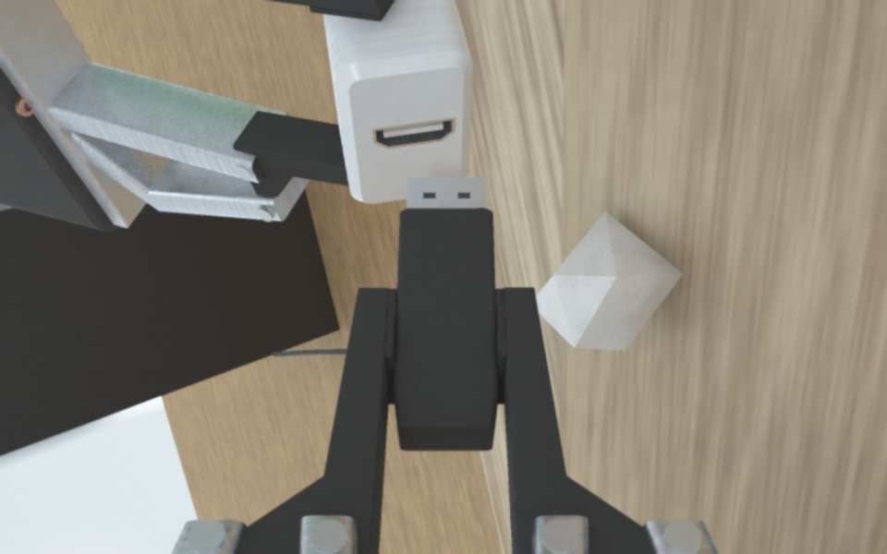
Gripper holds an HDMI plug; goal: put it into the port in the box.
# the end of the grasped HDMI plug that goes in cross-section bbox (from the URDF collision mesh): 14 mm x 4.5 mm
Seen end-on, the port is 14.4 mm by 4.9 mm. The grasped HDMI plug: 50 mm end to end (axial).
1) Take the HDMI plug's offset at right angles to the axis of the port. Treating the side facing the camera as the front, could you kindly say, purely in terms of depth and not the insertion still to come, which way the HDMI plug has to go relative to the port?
Toward the front
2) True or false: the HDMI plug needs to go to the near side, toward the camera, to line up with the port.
True
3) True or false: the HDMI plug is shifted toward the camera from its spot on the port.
False
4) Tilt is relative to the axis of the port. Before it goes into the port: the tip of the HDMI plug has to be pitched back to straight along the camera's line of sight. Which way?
Toward the lens
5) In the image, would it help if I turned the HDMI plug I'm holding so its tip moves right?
No
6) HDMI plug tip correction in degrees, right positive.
-11
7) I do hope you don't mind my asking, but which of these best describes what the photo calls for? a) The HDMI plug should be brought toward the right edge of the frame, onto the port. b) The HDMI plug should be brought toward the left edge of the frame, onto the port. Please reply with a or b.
b
